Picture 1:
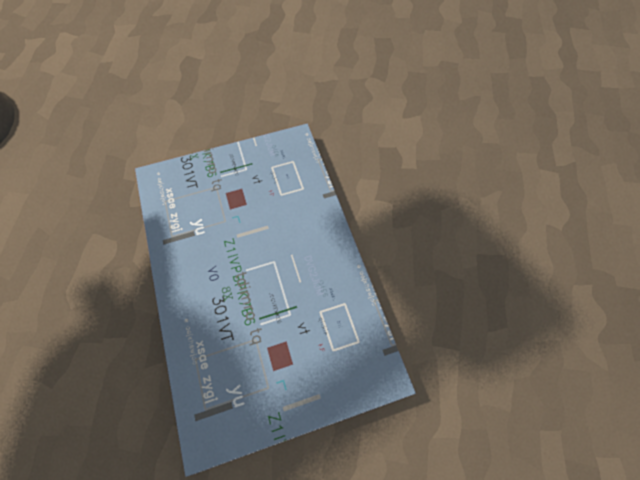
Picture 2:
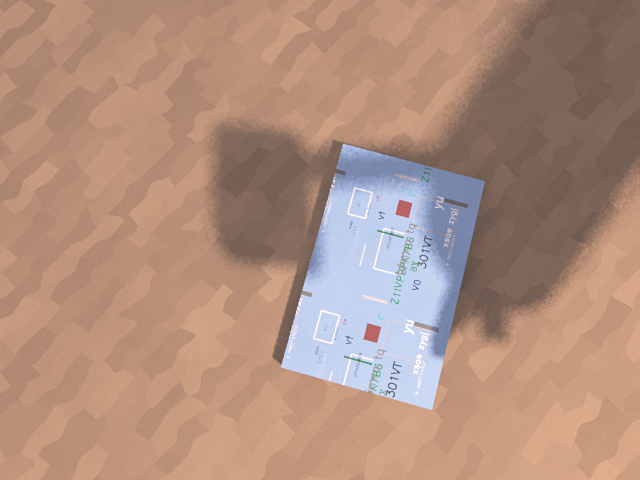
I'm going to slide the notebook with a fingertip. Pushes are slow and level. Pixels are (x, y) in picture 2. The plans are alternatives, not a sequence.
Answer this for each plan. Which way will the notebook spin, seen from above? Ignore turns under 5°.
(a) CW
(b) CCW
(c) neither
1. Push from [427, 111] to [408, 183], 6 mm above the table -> c
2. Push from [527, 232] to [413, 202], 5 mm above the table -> b
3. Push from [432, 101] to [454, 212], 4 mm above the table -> a
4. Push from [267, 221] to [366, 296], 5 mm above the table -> b
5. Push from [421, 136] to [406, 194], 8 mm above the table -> c
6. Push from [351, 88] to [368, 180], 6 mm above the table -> c
